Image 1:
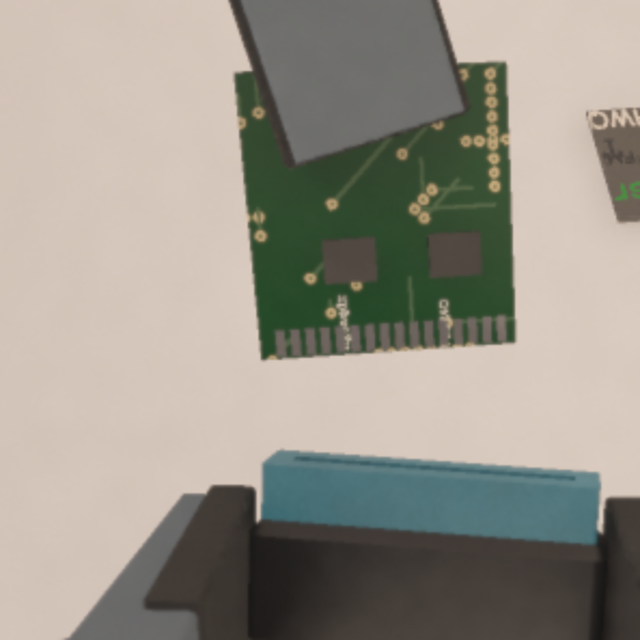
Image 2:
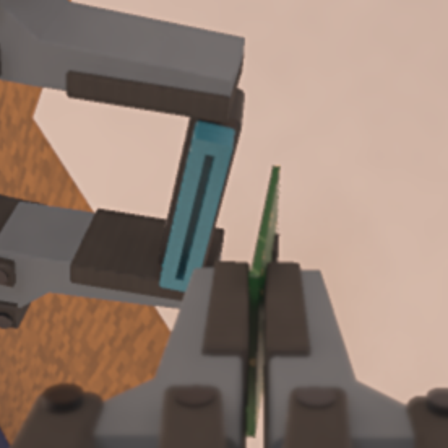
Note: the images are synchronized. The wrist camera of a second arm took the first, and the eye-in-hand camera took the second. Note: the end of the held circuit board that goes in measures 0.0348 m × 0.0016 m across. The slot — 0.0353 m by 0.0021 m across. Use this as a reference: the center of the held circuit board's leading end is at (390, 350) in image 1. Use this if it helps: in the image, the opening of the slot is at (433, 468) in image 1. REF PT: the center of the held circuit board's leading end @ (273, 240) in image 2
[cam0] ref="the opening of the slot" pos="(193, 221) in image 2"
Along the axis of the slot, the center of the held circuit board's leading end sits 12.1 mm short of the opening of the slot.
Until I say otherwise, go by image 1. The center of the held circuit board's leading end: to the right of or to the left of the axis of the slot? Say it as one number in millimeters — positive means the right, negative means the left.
-6
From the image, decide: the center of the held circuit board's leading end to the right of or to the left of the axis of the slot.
Left
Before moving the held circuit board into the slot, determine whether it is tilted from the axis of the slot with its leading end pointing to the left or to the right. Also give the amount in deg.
Right, 6°
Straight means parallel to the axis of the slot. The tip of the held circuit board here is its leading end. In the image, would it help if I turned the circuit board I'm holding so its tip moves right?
No
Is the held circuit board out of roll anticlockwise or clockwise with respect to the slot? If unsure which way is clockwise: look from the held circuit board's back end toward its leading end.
Anticlockwise
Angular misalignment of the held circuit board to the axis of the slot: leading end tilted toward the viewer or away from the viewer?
Away
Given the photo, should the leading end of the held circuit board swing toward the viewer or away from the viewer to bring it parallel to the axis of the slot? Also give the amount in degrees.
Toward, 5°
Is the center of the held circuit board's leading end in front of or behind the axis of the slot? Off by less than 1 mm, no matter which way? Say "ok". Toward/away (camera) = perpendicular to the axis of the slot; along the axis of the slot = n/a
Behind
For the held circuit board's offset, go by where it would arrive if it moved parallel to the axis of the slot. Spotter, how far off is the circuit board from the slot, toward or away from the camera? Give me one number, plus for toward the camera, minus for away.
-17 mm
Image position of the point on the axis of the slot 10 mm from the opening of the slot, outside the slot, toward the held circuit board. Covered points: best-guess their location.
(436, 389)
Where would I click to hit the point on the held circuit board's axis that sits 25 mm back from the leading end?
(378, 164)
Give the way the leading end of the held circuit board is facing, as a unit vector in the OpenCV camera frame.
[0.04, 0.96, 0.27]
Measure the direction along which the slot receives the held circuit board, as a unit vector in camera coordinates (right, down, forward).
[-0.05, 0.98, 0.18]
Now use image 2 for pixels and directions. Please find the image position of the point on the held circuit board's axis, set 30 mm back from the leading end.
(257, 333)
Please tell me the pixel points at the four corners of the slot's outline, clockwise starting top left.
(205, 154), (215, 156), (183, 281), (174, 279)
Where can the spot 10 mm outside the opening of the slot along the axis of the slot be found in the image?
(189, 250)
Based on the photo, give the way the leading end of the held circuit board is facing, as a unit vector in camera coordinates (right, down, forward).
[0.09, -0.49, 0.86]
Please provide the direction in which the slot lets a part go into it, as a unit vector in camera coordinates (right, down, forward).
[0.02, -0.58, 0.81]
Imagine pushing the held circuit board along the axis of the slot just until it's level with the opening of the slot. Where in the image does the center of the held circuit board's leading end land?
(275, 205)
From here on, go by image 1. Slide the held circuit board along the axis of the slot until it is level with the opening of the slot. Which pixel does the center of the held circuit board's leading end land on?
(386, 437)
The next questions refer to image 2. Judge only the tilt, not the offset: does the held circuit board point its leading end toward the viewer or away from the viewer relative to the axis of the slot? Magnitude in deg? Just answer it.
Away, 6°
